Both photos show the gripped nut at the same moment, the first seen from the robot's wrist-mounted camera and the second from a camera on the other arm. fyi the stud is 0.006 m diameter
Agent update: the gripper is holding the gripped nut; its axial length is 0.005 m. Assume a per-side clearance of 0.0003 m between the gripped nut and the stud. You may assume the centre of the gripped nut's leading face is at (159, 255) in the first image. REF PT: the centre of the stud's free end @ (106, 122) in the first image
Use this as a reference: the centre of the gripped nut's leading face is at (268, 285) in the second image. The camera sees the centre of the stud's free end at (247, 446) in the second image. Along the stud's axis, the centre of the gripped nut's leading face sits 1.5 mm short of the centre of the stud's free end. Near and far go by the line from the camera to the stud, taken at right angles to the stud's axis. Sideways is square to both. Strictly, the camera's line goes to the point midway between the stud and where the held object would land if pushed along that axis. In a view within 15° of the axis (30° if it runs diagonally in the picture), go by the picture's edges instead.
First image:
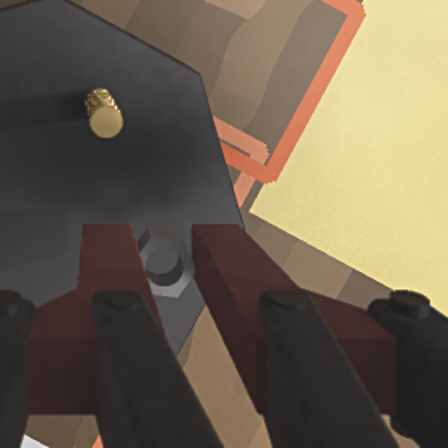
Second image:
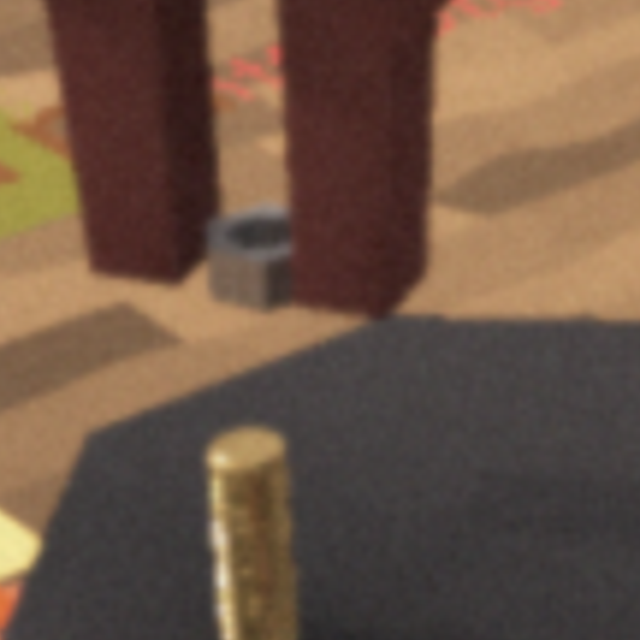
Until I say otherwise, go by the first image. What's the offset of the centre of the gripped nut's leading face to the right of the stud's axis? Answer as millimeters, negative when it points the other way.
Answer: 0.3
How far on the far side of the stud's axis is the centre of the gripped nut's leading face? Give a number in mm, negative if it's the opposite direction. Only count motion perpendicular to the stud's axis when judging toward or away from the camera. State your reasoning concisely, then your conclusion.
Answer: The first image: leading end at (159, 255), stud at (106, 122)
The second image: leading end at (268, 285), stud at (247, 446)
Let g be the gap along the axis, d the offset away from the first image's camera, and s the offset to the right in the first image
s ≈ 0.3 mm
In the first image it looks 24.7 mm out along the axis: 0.22 g + 0.97 d - 0.01 s = 24.7
In the second image it looks 13.6 mm out along the axis: 0.87 g + 0.49 d + 0.06 s = 13.6
Solving: g = 1.5 mm, d = 25.1 mm
Answer: 25.1
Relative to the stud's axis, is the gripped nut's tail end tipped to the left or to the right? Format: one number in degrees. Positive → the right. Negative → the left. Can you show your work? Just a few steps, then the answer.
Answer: Leading end at (159, 255)
10 mm back along its center line: (169, 279)
If it were straight, that would be at (169, 279)
The difference has a component of 0.0 px to the left
At about 6.15 px/mm, that's 0.0 / 6.15 = 0.0 mm
Its tail end leans asin(0.0 / 10) = 0° that way
Answer: 0
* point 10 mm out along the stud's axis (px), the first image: (111, 135)
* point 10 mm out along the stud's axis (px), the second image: (239, 335)
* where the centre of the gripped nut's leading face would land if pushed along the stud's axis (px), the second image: (269, 301)
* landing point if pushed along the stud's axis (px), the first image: (158, 251)
